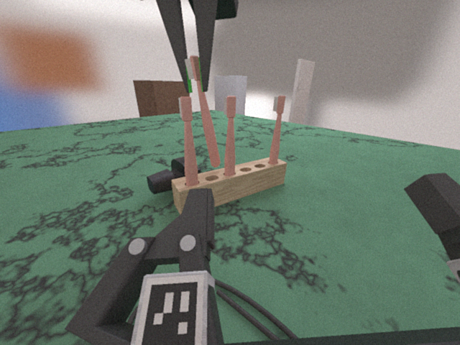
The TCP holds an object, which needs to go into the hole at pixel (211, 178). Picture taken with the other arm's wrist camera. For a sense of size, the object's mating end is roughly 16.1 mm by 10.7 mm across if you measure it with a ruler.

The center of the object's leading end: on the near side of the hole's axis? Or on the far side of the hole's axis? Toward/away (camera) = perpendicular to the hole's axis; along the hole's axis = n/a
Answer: far side

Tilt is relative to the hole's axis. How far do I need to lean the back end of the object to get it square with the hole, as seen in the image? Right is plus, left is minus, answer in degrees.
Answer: 10.0°

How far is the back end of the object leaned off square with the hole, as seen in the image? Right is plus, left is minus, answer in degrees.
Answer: -10.0°

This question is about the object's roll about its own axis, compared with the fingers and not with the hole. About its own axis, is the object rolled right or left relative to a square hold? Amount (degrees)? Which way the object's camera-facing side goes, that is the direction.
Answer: Unclear from this view: somewhere between 48.0° left and 5.0° left. I'd look again from closer, or from another side.

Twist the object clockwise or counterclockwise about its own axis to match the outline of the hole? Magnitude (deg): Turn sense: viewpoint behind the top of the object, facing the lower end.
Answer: Can't tell exactly from this view: somewhere between 38.0° clockwise and 5.0° counterclockwise. I'd look again from closer, or from another side.

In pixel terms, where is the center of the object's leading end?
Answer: (216,166)

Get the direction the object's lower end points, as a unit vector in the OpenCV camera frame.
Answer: [0.15, 0.89, 0.44]

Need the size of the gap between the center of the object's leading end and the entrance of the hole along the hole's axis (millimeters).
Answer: 9.1 mm

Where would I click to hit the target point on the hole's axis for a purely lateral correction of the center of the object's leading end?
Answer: (211,172)

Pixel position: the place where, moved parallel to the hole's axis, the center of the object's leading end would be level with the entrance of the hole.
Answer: (216,171)
